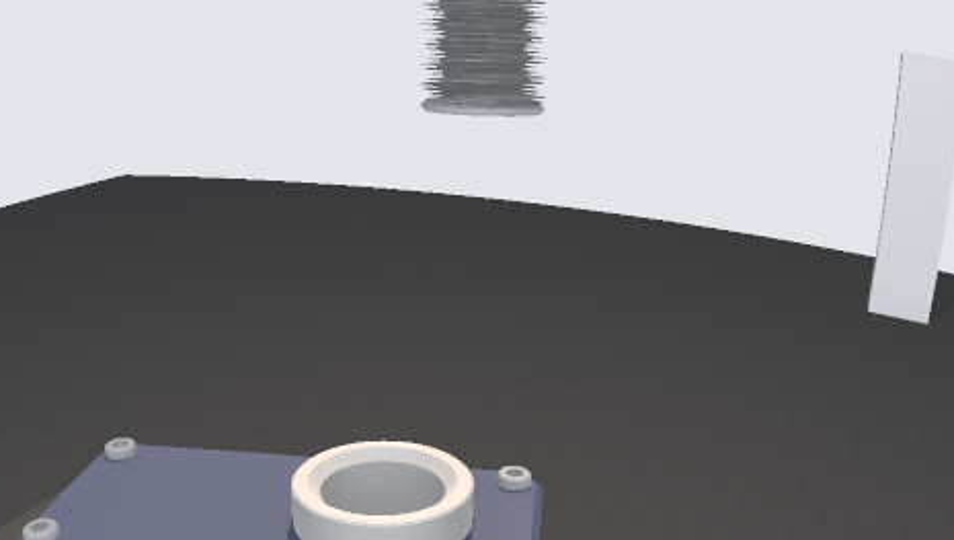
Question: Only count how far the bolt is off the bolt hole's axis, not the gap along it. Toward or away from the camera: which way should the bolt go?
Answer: Toward the camera

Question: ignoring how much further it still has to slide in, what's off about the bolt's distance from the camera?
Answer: it's too far

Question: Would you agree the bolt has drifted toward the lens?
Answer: No

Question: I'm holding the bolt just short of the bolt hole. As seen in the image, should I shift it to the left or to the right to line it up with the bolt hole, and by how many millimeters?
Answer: To the left, 15.4 mm
